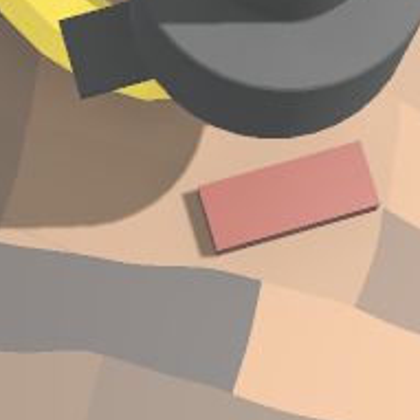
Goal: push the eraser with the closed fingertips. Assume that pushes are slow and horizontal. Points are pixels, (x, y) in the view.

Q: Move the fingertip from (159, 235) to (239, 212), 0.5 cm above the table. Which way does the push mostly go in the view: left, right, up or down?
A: right

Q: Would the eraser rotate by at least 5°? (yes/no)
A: no
